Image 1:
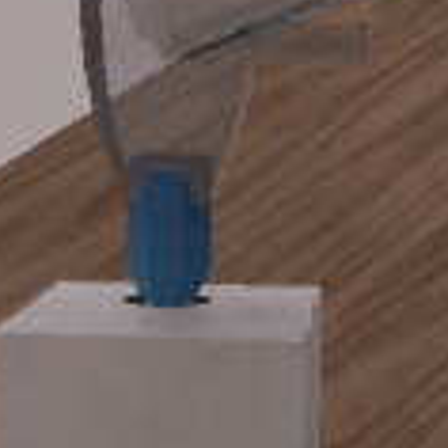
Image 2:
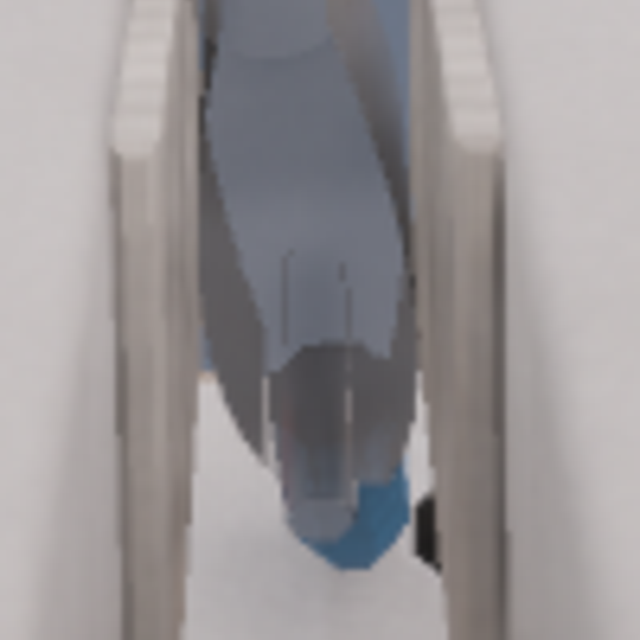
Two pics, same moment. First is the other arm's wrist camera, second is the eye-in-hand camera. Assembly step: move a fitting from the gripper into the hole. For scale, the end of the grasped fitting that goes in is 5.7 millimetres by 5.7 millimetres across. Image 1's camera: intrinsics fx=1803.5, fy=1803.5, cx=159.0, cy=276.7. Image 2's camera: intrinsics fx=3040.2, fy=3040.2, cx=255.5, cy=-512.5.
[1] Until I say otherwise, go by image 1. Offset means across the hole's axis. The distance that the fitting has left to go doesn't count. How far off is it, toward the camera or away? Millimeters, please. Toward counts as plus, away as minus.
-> +6 mm
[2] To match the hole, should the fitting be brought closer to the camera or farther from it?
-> Farther
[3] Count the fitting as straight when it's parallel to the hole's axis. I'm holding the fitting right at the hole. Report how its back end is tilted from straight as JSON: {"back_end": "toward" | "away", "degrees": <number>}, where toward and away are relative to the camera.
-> {"back_end": "toward", "degrees": 3}
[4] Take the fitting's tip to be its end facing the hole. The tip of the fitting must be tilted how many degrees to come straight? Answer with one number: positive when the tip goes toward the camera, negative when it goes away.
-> +3°
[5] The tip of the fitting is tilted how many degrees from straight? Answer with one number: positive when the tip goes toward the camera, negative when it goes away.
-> -3°
